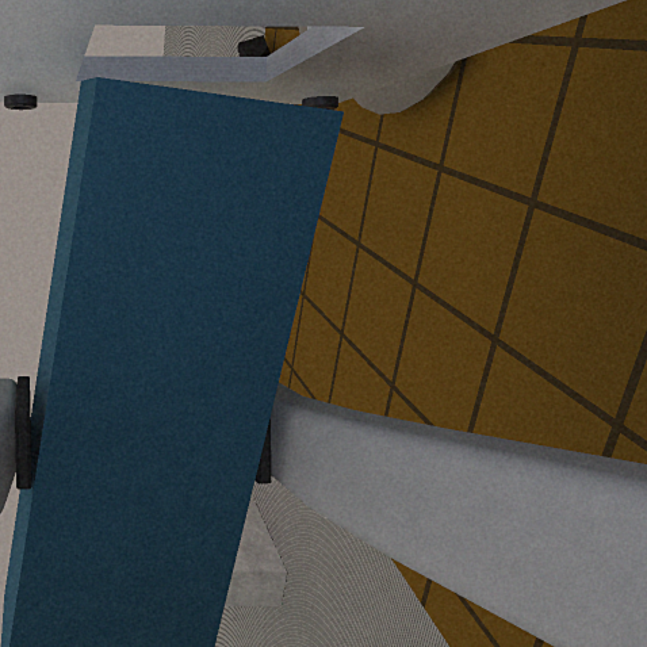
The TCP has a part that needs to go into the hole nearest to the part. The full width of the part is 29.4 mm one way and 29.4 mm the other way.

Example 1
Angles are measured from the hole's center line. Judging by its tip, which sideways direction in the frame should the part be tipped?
Left
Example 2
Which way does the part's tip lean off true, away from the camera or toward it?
Toward
